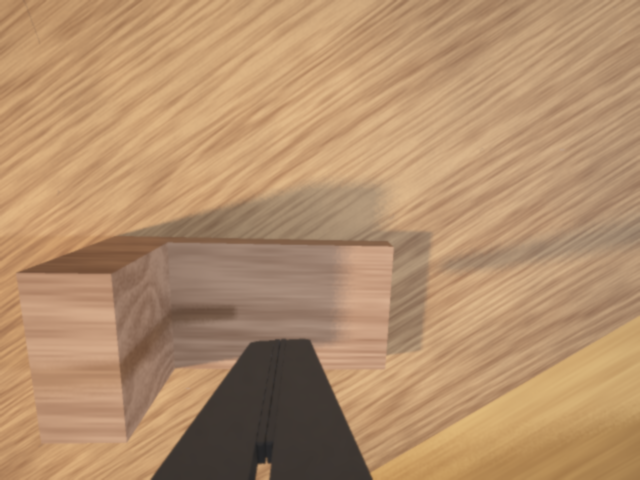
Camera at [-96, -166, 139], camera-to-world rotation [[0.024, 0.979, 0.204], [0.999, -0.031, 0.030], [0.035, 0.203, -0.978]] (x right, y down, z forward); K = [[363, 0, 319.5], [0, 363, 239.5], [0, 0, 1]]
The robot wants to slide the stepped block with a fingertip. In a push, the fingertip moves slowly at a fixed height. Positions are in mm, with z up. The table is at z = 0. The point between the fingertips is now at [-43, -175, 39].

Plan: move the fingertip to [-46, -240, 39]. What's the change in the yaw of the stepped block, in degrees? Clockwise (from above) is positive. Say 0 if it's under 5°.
0
